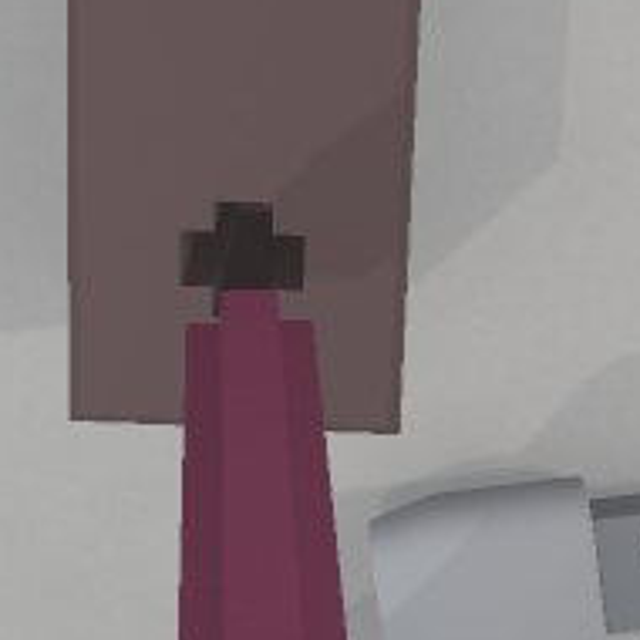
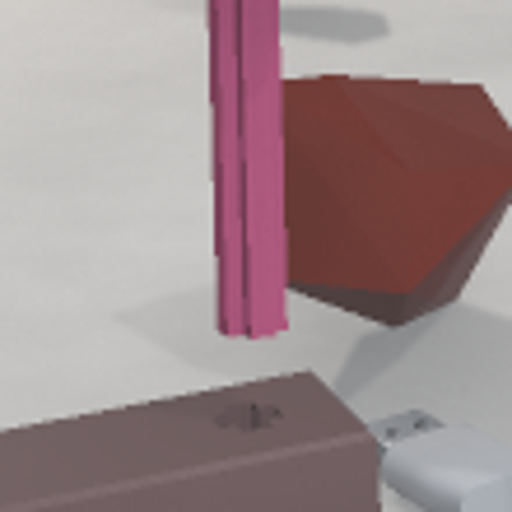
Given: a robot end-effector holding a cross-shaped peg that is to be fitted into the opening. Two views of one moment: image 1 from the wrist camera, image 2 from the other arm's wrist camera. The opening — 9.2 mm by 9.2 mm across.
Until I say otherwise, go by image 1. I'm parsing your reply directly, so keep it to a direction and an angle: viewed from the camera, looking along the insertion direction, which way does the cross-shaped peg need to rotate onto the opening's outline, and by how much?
clockwise 3°

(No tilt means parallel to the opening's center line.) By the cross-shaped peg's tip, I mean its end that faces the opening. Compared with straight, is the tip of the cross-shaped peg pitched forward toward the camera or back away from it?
The tip is pitched forward toward the camera.

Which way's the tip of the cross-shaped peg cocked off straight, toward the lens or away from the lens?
Toward

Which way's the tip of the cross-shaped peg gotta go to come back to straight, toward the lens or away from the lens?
Away

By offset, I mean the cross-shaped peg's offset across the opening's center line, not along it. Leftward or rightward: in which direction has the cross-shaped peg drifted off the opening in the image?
Rightward

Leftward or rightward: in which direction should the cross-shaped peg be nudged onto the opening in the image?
Leftward

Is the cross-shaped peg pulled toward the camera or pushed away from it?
pushed

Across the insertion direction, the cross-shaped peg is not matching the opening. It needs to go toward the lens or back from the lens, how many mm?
Toward the lens, 2 mm.

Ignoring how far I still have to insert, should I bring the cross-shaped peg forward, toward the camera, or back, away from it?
I should bring it forward.

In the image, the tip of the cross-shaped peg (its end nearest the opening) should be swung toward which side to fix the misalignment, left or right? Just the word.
right

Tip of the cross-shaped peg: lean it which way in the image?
Right

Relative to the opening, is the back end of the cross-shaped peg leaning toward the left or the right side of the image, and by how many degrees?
Toward the right side, 6 degrees
